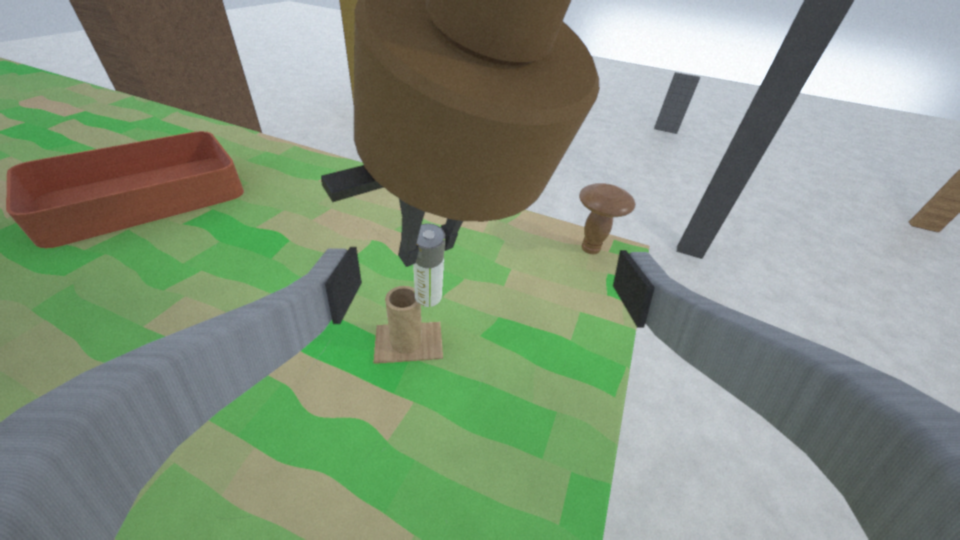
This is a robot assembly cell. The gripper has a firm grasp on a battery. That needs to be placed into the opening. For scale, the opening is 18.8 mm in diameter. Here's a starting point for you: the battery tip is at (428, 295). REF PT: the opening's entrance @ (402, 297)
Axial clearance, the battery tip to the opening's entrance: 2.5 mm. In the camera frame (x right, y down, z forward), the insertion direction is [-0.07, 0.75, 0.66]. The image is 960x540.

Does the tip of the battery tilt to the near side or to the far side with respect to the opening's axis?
Far side

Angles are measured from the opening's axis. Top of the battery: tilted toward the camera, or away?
Toward

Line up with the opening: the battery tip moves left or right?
Left

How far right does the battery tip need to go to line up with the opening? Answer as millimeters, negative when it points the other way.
-17.3
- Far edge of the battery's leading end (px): (427, 284)
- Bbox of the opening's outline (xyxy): [389, 288, 416, 307]
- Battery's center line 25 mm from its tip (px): (428, 275)
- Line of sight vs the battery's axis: 30°
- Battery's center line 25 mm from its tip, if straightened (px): (427, 268)
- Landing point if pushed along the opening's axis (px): (428, 297)
